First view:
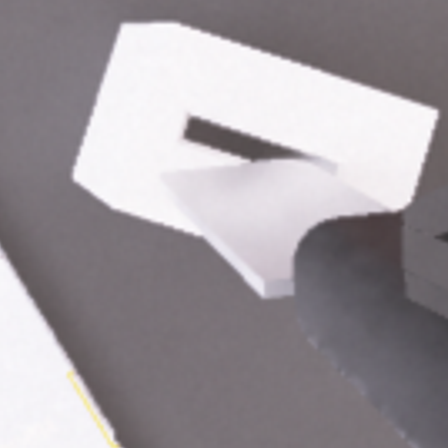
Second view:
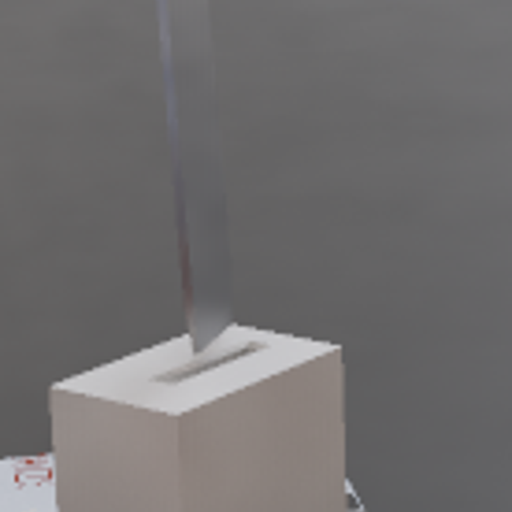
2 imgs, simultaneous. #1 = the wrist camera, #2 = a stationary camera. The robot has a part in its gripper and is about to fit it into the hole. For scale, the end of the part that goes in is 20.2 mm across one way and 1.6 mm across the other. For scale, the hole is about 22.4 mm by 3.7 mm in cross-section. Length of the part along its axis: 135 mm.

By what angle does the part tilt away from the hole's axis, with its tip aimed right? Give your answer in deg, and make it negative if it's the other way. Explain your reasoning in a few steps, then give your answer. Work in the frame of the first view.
Tip at (224, 168)
50 mm back along its center line: (309, 231)
If it were straight, that would be at (320, 204)
The difference has a component of 11.1 px left
At about 9.09 px/mm, that's 11.1 / 9.09 = 1.2 mm
Its tail end leans asin(1.2 / 50) = 1° that way, so its tip points right
Answer: 1

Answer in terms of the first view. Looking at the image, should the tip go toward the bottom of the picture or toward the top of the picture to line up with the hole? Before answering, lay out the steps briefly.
Tip at (224, 168), hole at (262, 151)
Gap along the axis ≈ 1.9 mm
Pushed straight in, it lands at (221, 166)
Its miss has a component of 15.2 px toward the bottom of the picture
Scale that way ≈ 7.25 px/mm
Offset = 15.2 / 7.25 = 2.1 mm
Answer: up

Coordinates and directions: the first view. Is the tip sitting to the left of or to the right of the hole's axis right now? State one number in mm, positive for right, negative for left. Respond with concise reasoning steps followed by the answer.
Tip at (224, 168), hole at (262, 151)
Gap along the axis ≈ 1.9 mm
Pushed straight in, it lands at (221, 166)
Its miss has a component of 41.2 px left
Scale that way ≈ 7.08 px/mm
Offset = 41.2 / 7.08 = 5.8 mm
Answer: -5.8

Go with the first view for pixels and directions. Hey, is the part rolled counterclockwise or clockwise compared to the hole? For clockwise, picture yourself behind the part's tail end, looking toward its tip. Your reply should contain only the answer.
counterclockwise

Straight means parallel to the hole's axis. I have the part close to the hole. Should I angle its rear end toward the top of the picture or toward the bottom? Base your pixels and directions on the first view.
Top

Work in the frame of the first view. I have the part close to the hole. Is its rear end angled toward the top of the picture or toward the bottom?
Bottom
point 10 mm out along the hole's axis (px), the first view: (279, 156)
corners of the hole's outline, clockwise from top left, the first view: (190, 113), (340, 162), (333, 188), (182, 139)
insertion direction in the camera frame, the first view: [-0.15, 0.08, 0.98]
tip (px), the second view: (213, 339)
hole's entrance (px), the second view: (211, 361)
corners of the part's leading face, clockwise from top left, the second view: (193, 354), (227, 325), (231, 324), (198, 354)
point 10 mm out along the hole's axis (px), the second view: (208, 303)
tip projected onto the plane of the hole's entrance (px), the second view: (213, 350)
